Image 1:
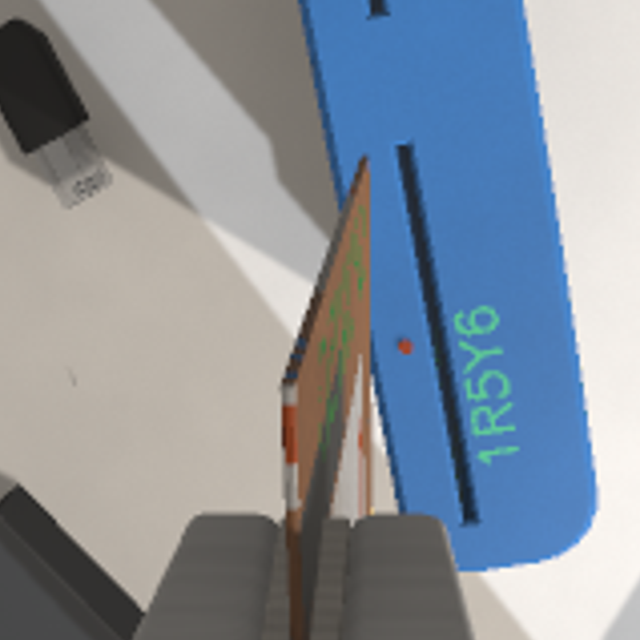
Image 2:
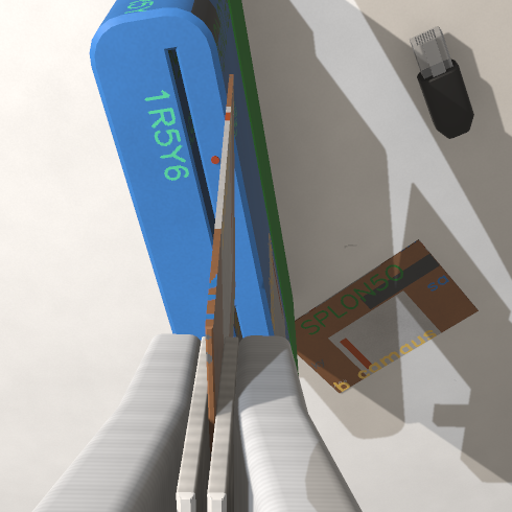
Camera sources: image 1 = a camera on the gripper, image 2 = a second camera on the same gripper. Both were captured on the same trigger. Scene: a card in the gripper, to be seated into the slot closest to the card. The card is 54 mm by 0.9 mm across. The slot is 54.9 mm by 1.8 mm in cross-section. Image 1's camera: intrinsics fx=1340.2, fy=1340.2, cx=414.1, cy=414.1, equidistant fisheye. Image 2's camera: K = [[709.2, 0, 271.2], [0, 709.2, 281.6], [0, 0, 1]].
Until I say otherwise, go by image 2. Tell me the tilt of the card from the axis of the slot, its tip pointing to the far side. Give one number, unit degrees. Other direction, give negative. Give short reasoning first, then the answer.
If it were straight, the card would be seen about 28° from end-on
It's seen about 27° from end-on
Its rear end leans 28 - 27 = 1° to the near side, so its tip points to the far side
Answer: 1

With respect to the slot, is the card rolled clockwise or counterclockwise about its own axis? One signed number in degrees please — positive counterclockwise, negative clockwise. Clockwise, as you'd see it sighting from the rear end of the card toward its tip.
-10
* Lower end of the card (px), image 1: [367, 362]
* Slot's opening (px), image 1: [437, 341]
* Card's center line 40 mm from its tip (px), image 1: [346, 488]
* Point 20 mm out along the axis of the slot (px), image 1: [436, 388]
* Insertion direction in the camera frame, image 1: [0.02, -0.34, 0.94]
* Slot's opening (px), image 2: [197, 162]
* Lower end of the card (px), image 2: [232, 189]
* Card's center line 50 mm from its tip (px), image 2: [224, 322]
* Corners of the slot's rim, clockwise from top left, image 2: [168, 53], [176, 52], [222, 253], [216, 254]
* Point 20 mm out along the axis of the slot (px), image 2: [191, 201]
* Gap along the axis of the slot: 12.6 mm
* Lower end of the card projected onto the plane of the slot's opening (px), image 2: [234, 165]
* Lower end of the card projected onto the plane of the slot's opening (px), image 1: [372, 334]
